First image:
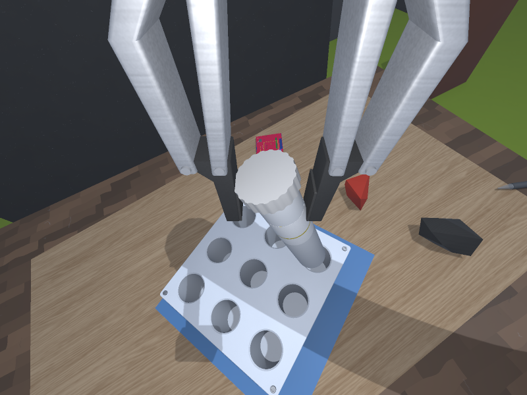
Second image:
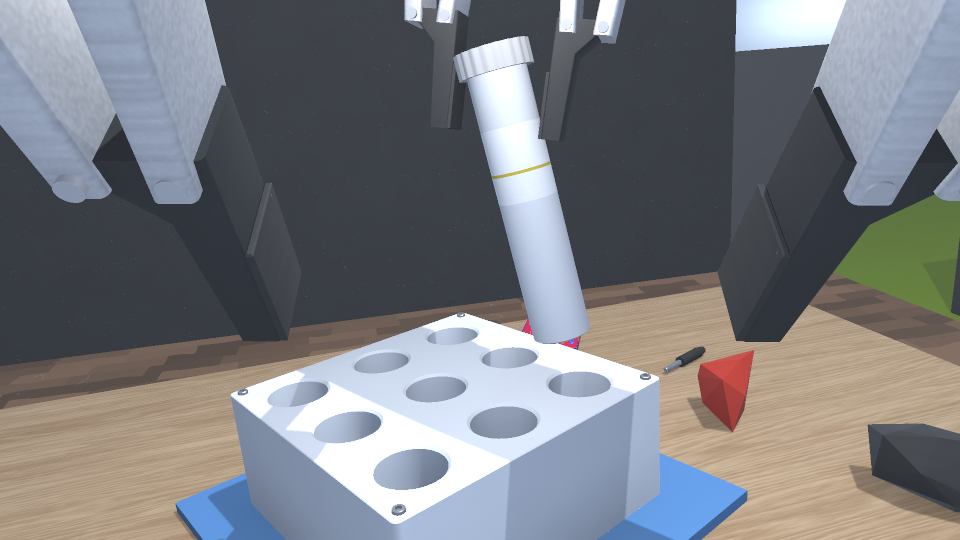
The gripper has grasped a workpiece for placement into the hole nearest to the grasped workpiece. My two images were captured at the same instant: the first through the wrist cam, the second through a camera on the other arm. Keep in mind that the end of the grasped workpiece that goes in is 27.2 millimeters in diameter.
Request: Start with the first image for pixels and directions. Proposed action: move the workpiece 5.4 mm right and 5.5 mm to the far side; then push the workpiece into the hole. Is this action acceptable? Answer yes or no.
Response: No. Tilt the workpiece's tail end 11° right, pivoting on its tip. Then make that move, and push it straight in.
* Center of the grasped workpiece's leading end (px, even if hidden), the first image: (311, 254)
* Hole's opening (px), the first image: (316, 257)
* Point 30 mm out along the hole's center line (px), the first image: (317, 248)
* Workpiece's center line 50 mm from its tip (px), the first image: (300, 235)
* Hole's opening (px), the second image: (579, 381)
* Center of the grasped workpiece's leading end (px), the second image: (562, 334)
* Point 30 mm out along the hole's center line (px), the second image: (577, 324)
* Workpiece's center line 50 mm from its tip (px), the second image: (537, 233)
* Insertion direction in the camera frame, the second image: [0.08, 0.96, 0.27]
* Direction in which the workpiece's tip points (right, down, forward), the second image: [0.26, 0.95, 0.19]
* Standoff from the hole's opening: 26.4 mm
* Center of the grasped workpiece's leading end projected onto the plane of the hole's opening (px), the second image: (564, 385)
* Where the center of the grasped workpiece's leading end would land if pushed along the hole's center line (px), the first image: (310, 261)
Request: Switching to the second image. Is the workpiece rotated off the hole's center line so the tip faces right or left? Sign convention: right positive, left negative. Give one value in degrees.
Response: 11
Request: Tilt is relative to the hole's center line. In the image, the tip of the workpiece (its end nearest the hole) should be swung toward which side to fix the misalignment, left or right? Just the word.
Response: left
